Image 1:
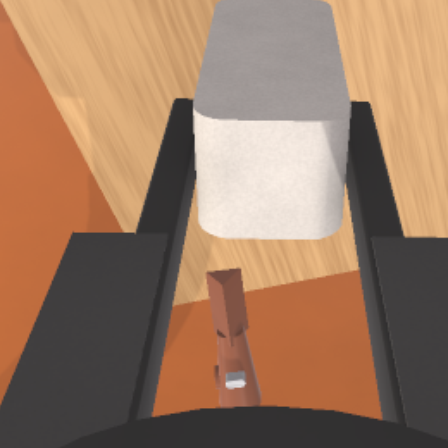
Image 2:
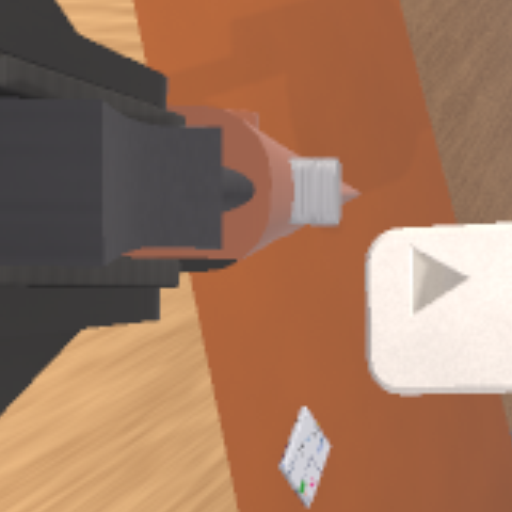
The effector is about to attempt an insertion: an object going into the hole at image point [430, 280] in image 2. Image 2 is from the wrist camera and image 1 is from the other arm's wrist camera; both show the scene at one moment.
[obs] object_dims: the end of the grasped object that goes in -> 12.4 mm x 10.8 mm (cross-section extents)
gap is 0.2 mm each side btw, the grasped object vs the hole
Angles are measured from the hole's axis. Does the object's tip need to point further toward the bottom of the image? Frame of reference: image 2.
Yes

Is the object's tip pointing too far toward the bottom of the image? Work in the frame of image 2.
No

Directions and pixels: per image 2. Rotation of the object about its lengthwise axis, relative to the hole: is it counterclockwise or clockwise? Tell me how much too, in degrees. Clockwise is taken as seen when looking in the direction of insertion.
clockwise, 4°

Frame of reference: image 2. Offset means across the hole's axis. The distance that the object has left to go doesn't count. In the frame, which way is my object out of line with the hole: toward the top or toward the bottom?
top

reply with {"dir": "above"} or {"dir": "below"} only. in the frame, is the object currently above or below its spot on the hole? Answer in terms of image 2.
{"dir": "above"}

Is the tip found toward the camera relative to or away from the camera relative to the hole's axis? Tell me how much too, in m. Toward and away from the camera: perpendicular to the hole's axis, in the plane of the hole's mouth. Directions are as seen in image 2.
0.000 m

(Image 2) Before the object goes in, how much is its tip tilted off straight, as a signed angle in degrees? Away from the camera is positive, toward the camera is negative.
+12°

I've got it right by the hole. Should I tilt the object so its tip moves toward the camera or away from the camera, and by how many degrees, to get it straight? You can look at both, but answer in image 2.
Tip toward the camera, 12°
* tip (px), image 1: (222, 274)
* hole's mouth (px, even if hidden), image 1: (252, 112)
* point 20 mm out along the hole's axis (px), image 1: (252, 168)
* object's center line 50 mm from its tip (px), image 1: (240, 394)
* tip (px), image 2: (311, 192)
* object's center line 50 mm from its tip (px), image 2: (184, 188)
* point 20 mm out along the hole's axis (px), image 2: (396, 276)
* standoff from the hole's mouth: 0.062 m
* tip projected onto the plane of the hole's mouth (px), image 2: (440, 229)
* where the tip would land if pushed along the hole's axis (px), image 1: (218, 115)

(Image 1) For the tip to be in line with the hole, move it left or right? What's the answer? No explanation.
right

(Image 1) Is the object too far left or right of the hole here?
left

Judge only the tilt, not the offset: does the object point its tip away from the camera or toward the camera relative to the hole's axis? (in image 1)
away

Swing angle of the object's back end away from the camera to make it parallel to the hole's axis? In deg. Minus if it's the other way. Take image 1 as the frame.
11
